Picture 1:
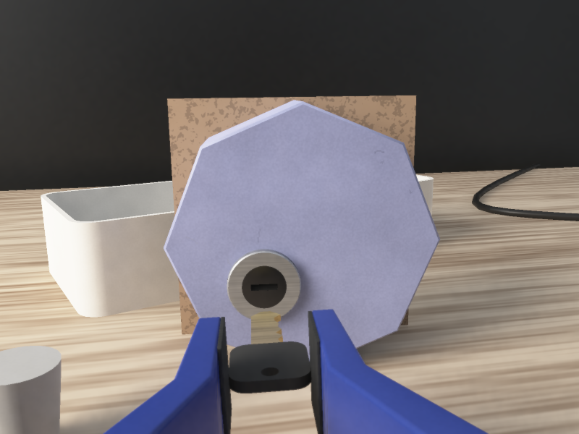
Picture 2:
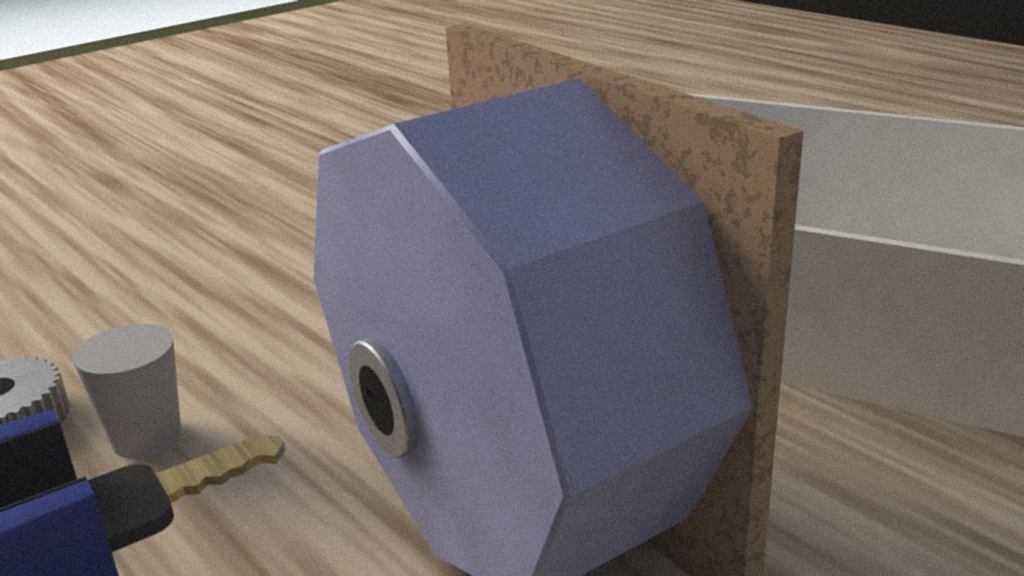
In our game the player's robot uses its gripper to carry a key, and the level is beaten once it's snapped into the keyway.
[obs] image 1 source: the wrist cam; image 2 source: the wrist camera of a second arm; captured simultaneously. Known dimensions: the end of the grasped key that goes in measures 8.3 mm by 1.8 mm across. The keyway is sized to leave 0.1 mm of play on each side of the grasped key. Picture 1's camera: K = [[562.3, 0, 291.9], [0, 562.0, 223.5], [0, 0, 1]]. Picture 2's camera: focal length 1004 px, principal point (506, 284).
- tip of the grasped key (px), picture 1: (265, 314)
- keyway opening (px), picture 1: (264, 287)
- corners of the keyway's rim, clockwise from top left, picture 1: (250, 284), (277, 283), (277, 289), (251, 290)
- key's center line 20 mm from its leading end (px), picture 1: (267, 344)
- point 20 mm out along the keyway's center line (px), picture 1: (266, 310)
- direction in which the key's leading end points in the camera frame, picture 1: [-0.07, -0.23, 0.97]
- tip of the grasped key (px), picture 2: (282, 443)
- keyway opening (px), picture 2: (376, 400)
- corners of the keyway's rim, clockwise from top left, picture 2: (365, 386), (385, 406), (387, 415), (366, 395)
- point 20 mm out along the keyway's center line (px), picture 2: (277, 438)
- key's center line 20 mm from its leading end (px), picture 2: (174, 485)
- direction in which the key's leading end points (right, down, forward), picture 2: [0.83, -0.29, 0.47]
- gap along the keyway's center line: 0.0193 m
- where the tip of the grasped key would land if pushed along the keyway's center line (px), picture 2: (376, 406)
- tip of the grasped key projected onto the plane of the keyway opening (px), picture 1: (264, 291)

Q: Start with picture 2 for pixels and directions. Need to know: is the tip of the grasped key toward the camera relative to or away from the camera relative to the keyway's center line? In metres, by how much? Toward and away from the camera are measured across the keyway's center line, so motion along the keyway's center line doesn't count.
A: 0.0009 m away

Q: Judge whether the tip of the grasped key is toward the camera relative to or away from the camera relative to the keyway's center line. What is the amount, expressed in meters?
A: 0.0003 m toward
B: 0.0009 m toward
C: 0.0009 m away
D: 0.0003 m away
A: C

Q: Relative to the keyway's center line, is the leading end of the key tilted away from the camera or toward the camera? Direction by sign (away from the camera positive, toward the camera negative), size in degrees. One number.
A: 0.0

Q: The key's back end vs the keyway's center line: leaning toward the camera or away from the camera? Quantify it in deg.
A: 0.0°
